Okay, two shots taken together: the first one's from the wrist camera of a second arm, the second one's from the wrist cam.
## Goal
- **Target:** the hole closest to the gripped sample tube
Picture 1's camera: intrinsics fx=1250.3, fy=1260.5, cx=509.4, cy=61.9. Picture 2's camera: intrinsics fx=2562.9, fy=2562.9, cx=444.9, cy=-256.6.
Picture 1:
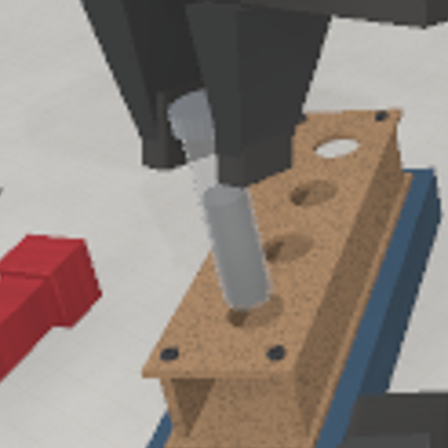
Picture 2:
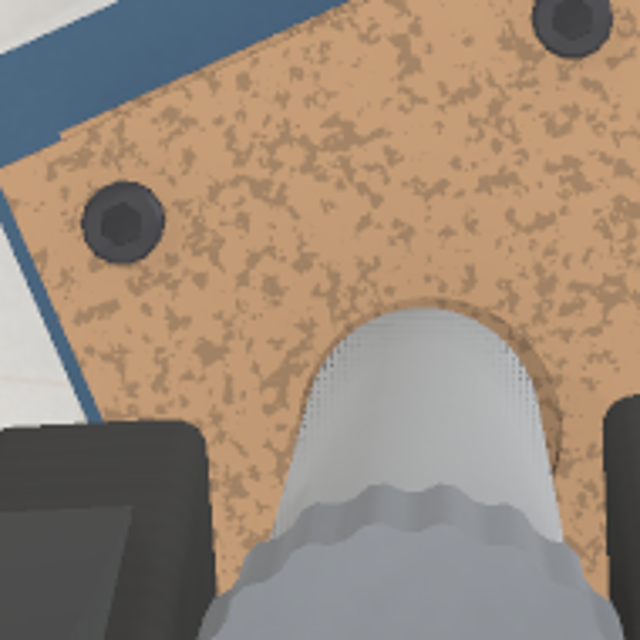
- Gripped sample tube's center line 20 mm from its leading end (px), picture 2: (419, 511)
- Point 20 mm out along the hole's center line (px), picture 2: (427, 516)
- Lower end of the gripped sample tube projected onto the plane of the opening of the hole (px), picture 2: (423, 402)
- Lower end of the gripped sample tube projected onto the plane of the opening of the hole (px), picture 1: (253, 314)
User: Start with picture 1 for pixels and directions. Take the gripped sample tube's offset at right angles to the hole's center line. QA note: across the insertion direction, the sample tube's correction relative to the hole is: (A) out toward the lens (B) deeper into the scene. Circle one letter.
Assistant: B
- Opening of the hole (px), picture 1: (256, 310)
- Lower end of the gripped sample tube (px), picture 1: (249, 296)
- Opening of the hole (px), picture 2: (429, 430)
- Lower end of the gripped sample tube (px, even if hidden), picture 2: (423, 422)
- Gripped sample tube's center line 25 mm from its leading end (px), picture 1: (228, 212)
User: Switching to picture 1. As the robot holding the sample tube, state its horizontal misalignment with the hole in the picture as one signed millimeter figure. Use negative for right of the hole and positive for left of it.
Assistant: +0.9 mm
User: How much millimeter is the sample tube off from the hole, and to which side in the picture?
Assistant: 0.9 mm to the left
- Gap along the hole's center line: 5.5 mm
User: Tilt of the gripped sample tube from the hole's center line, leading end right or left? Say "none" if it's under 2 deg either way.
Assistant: none
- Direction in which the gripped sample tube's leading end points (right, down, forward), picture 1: [0.11, 0.89, 0.44]
